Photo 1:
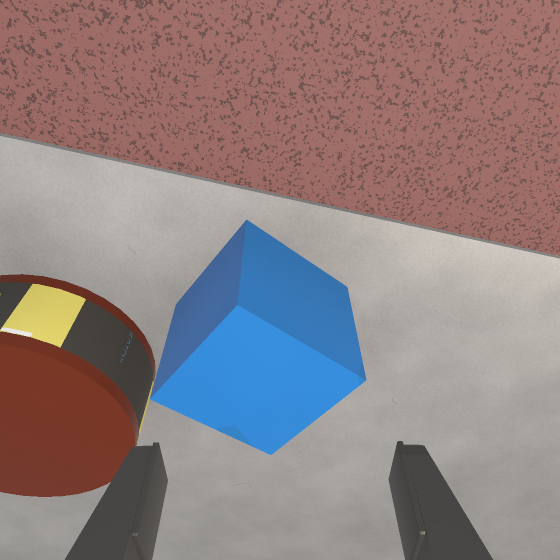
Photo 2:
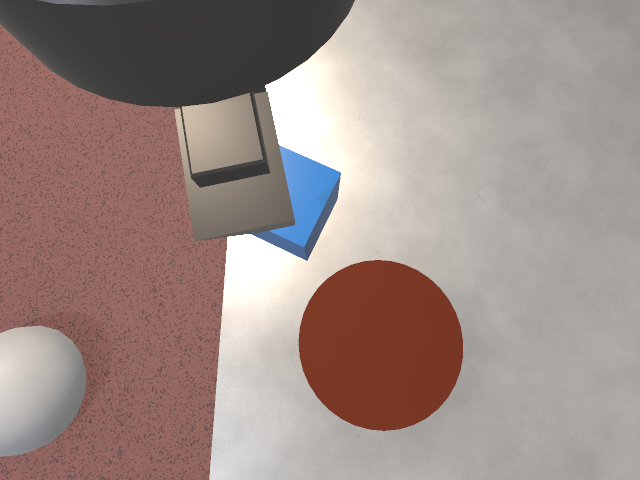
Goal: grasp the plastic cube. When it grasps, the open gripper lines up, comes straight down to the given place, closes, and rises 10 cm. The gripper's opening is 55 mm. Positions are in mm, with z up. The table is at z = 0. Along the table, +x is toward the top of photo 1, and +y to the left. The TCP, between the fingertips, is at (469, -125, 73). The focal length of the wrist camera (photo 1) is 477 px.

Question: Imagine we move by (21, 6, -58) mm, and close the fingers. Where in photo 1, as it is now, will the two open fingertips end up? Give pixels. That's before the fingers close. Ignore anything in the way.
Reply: (171, 257) and (347, 257)

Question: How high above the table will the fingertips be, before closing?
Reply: 15 mm

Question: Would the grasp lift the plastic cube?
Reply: No.
